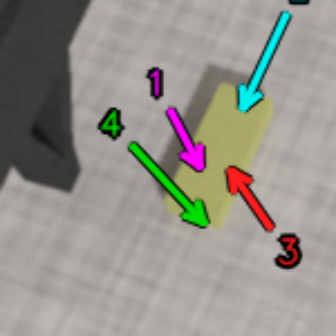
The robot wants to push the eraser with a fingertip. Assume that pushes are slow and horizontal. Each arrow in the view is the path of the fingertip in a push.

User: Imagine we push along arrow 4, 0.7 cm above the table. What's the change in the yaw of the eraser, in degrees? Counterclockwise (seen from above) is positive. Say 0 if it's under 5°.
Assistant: 38
